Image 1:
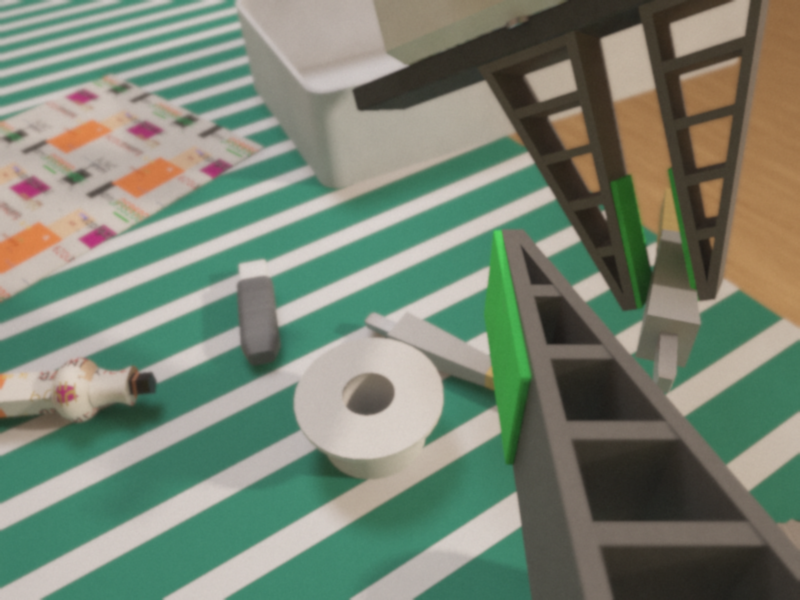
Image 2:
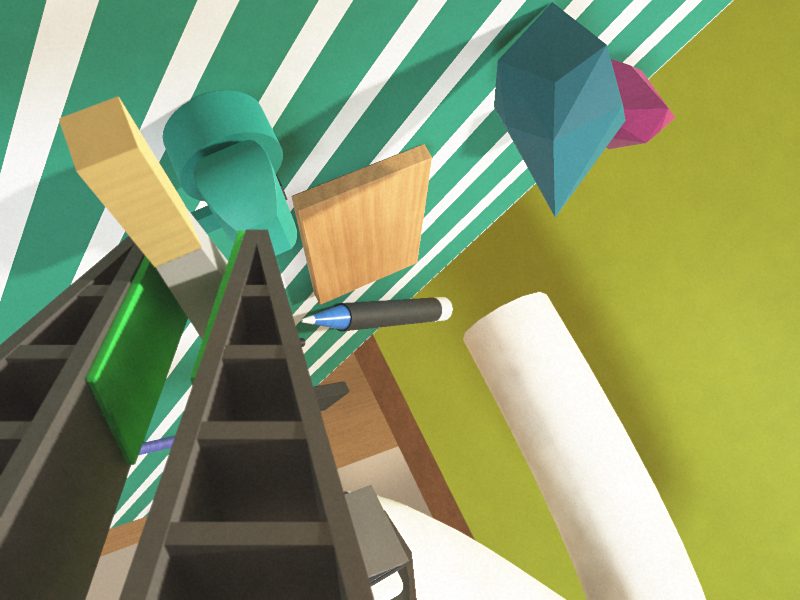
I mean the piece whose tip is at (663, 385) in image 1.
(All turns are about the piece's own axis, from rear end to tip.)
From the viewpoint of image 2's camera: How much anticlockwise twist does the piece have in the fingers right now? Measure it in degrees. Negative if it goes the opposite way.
26
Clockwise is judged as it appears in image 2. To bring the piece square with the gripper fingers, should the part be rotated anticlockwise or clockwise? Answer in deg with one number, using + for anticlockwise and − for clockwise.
-26
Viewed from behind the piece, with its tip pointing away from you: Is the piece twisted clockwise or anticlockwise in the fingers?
anticlockwise
